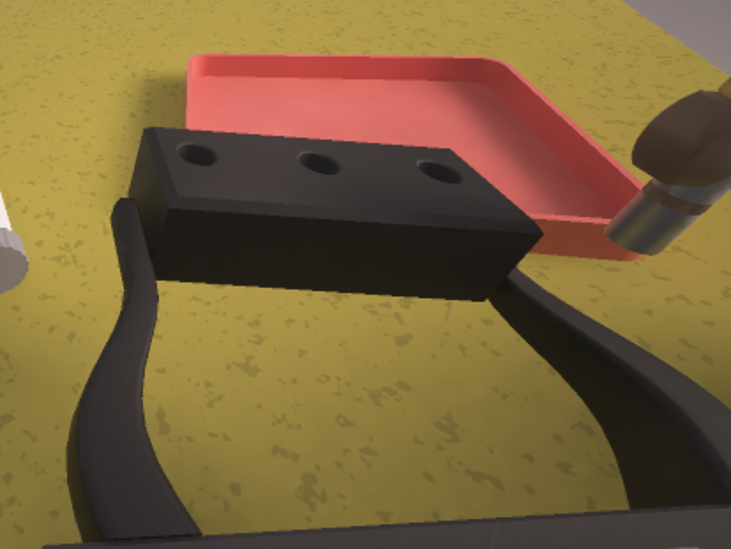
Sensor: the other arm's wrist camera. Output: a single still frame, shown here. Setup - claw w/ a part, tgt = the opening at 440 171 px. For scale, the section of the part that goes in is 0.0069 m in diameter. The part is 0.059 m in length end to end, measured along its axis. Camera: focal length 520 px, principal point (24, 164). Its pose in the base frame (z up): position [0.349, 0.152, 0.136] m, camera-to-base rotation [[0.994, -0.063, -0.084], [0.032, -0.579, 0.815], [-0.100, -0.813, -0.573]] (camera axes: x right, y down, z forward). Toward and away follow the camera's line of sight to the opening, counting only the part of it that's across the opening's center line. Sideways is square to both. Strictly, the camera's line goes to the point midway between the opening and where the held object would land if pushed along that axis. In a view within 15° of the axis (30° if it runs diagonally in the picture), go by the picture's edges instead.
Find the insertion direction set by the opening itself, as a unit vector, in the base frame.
[-0.17, 0.00, -0.98]
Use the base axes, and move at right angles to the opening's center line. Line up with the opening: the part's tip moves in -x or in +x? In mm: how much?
21 mm -x
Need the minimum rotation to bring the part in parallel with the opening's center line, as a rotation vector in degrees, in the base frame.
[0, 0, 0]
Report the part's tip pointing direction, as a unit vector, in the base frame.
[-0.17, 0.00, -0.98]
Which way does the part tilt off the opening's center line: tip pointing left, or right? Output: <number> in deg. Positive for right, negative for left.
0
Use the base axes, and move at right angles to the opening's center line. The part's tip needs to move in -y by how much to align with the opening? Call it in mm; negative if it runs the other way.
-17
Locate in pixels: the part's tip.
(630, 241)
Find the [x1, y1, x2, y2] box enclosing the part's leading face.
[602, 226, 658, 256]
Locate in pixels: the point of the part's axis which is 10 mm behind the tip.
(679, 193)
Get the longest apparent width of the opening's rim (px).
46
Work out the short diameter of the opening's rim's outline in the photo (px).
16
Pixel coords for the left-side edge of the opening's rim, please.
(419, 162)
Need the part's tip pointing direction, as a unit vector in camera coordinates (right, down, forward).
[-0.07, 0.81, 0.58]
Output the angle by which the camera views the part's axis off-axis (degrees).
67
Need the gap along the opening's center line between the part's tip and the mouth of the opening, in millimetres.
0
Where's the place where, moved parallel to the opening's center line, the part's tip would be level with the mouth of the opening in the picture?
(629, 241)
